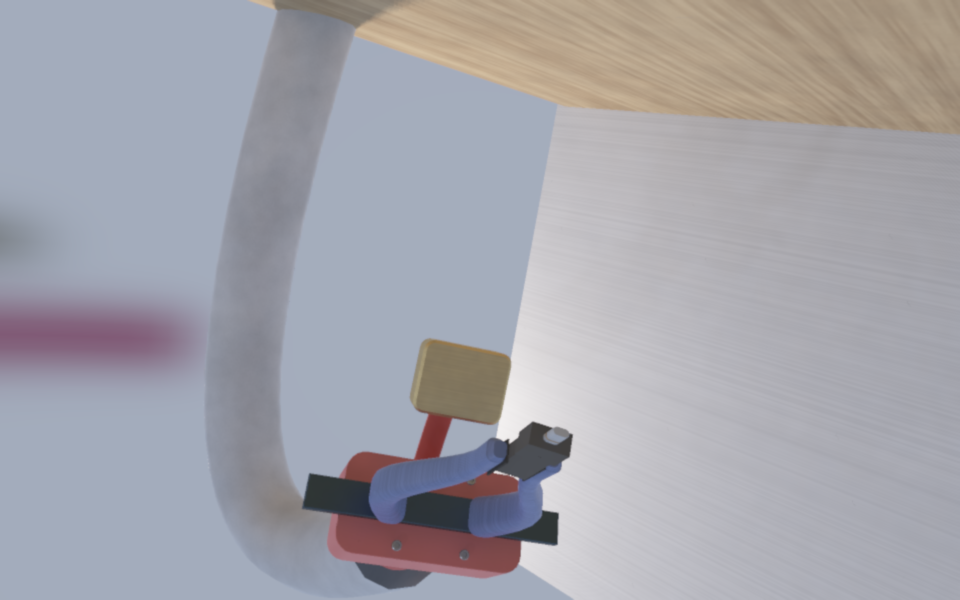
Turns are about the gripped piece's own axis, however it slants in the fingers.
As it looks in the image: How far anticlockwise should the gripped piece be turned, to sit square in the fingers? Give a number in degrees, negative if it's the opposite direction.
7
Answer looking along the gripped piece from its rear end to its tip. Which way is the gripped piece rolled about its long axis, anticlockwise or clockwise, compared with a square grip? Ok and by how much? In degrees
anticlockwise, 7 deg
